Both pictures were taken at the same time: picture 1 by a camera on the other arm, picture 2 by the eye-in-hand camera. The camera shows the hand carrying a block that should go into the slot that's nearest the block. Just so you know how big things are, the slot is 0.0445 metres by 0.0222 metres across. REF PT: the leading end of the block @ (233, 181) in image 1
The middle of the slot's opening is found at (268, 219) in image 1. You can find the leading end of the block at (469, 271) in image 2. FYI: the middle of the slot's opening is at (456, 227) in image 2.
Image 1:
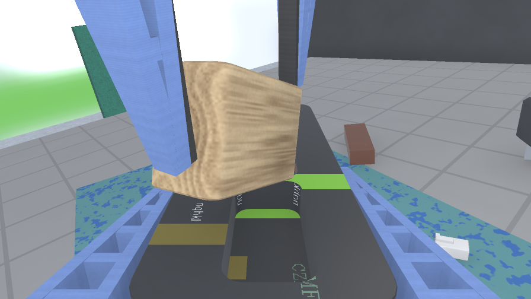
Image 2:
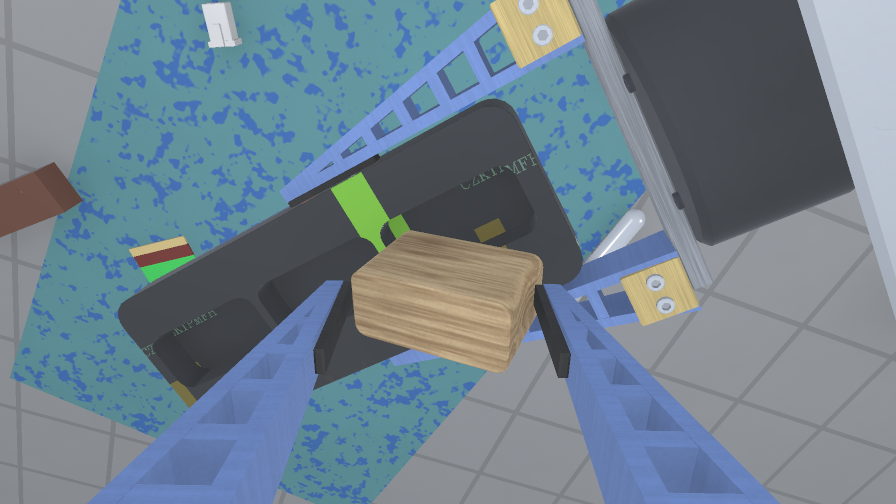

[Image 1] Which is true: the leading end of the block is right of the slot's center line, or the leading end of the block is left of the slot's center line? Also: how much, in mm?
left, 9.5 mm
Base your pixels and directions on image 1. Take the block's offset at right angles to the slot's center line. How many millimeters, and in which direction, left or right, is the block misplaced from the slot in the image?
9.5 mm, left
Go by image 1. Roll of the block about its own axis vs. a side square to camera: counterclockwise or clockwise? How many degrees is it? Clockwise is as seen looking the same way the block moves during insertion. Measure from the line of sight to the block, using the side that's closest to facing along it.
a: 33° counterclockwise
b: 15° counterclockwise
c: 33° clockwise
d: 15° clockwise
c
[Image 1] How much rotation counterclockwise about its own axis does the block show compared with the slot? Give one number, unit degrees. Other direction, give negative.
-30
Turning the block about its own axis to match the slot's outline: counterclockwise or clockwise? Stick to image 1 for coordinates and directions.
counterclockwise
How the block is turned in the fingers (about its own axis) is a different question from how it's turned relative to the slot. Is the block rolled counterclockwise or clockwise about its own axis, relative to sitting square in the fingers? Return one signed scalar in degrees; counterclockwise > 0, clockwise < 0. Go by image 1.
1
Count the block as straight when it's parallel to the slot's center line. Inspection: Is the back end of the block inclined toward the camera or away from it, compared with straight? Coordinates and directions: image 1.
The back end is inclined 18° away from the camera.
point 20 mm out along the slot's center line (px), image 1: (269, 154)
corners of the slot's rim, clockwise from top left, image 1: (235, 180), (300, 180), (321, 282), (218, 282)
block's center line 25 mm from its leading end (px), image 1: (240, 85)
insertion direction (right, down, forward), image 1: [0.00, 0.92, 0.40]
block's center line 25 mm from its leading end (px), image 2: (429, 317)
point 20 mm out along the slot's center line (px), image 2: (449, 254)
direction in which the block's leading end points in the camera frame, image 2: [0.42, -0.41, 0.81]
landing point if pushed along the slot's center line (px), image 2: (472, 254)
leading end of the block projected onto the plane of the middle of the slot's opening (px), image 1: (234, 220)
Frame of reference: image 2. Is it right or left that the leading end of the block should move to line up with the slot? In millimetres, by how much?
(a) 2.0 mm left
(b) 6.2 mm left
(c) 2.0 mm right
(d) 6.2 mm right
b
